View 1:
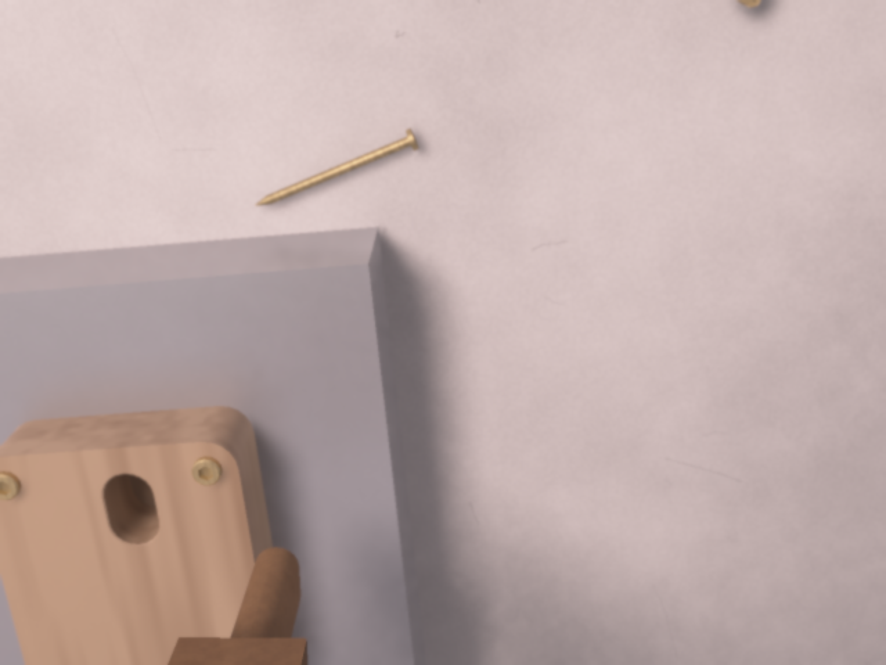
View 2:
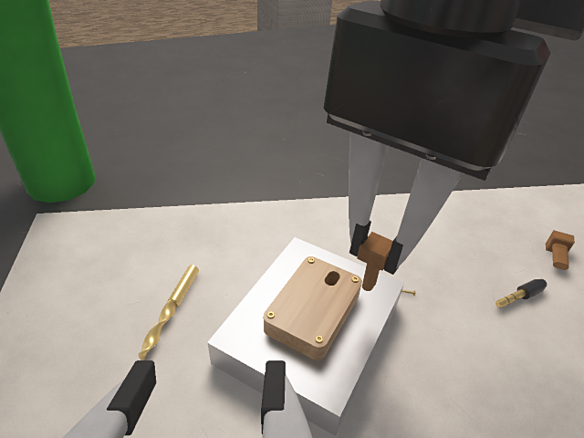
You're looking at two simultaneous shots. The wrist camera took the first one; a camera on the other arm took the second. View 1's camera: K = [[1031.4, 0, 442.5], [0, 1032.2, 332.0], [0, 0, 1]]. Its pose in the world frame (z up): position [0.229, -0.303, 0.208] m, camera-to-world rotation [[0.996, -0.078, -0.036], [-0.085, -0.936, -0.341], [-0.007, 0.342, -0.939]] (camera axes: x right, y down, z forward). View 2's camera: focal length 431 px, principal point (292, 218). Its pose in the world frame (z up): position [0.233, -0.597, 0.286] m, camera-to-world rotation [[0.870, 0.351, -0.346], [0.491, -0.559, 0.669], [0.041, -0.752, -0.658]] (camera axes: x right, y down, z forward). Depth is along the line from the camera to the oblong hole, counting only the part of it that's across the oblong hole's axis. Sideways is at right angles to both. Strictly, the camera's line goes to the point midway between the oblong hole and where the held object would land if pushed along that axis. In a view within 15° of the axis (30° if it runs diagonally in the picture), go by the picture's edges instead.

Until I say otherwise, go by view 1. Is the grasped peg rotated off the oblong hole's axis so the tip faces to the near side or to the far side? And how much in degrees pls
Near side, 0.2°
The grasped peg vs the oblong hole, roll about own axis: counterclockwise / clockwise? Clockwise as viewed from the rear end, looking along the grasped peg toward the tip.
Clockwise
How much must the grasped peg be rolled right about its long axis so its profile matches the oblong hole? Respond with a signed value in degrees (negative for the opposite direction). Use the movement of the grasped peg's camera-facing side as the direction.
-4.9
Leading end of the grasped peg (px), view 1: (278, 580)
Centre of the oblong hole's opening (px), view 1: (131, 510)
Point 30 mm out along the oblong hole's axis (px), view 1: (74, 608)
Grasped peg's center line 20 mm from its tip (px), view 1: (256, 656)
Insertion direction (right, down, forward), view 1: [0.01, -0.34, 0.94]
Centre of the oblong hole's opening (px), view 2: (332, 278)
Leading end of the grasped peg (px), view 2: (369, 284)
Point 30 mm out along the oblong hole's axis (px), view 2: (336, 249)
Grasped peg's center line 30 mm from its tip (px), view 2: (376, 253)
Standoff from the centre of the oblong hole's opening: 16.9 mm
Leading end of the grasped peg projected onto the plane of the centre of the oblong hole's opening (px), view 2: (365, 300)
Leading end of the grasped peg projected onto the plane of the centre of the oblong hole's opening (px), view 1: (292, 528)
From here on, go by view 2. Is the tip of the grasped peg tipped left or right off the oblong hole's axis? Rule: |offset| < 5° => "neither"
neither
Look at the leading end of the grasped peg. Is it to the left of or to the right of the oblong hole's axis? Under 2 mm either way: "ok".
Right
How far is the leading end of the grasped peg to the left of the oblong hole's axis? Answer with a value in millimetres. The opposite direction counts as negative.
-26.2
